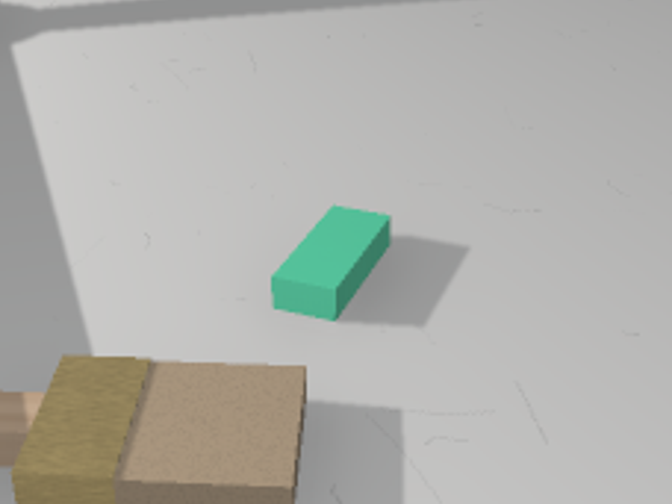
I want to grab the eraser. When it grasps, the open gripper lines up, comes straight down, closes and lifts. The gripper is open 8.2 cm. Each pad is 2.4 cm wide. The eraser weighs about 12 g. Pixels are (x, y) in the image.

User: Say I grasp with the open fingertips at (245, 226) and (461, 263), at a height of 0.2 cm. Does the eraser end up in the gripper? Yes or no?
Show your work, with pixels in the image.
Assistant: Way in: clear.
The fingers overlap it by 1.0 cm from their tips.
Width at the pads: 2.2 cm
Once gripped, the pads press on it head-on.
Weight: about 12 g
Center of mass: (334, 260), 2.0 cm horizontally from the middle of where it's gripped
The pads can hold that.
Answer: Yes
